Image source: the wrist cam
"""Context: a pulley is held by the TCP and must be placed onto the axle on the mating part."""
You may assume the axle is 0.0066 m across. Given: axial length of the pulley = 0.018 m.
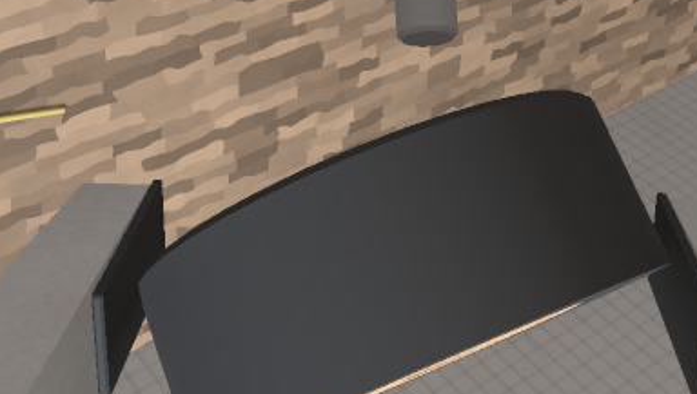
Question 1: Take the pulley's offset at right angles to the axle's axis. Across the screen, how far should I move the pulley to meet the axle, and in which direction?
6.8 mm to the right

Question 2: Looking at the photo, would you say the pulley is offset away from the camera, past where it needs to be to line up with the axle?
No

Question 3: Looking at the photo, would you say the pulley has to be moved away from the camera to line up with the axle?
Yes

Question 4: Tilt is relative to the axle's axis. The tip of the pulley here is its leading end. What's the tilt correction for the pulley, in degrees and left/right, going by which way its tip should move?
19° right

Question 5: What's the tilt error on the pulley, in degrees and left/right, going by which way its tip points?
19° left

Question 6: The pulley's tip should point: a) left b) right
b
